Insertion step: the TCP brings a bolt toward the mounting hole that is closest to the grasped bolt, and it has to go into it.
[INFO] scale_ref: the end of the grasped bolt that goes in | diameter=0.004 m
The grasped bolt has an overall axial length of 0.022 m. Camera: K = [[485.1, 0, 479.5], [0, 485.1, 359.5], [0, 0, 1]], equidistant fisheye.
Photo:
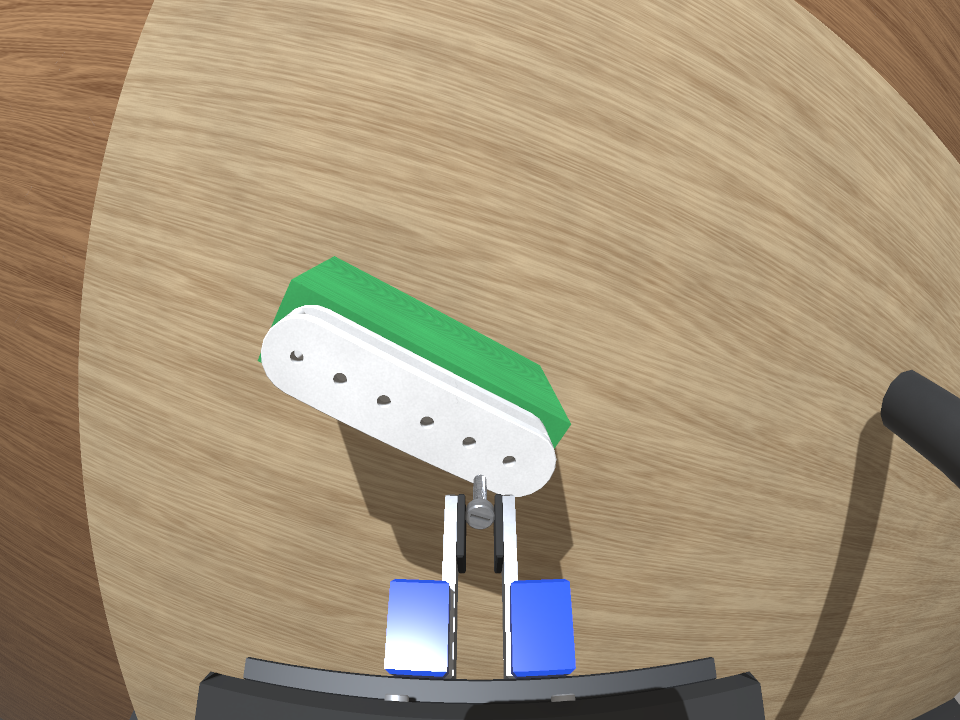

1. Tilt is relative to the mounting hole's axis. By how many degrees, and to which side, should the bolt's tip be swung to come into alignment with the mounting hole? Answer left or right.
3 degrees, left
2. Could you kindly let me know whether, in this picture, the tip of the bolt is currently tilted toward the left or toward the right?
The tip is tilted toward the right.
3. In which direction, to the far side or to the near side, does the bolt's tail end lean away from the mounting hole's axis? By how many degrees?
Near side, 6 degrees
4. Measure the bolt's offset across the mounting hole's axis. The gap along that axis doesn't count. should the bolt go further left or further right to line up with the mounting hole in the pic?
further left
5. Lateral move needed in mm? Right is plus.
-2 mm
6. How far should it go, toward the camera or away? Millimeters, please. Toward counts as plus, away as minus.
+4 mm
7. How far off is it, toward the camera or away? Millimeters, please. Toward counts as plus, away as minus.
-4 mm
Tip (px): (480, 480)
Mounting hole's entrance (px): (469, 442)
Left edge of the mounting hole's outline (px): (462, 443)
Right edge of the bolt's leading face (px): (486, 479)
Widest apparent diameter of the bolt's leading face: 13 px
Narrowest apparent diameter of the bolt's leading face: 12 px
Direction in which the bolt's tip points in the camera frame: [0.00, -0.22, 0.98]
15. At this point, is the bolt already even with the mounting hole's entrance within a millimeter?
No
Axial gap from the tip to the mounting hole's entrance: 17 mm
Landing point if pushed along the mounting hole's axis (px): (476, 452)
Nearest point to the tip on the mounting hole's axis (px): (471, 470)
